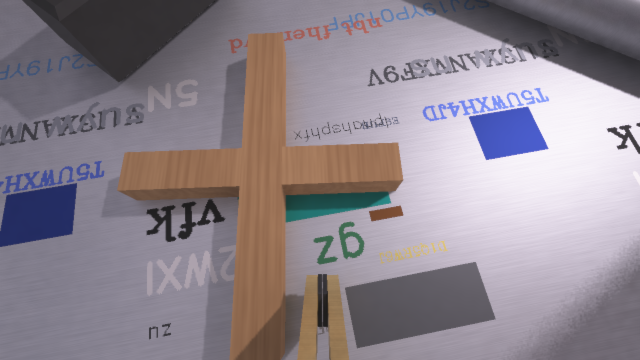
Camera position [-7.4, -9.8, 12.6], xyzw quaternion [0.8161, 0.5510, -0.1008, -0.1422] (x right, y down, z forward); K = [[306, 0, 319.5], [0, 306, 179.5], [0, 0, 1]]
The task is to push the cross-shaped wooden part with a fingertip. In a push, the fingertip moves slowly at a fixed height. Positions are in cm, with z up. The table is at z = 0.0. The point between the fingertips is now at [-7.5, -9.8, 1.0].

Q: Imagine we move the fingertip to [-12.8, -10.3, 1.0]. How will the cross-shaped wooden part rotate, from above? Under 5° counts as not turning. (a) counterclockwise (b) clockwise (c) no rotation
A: c
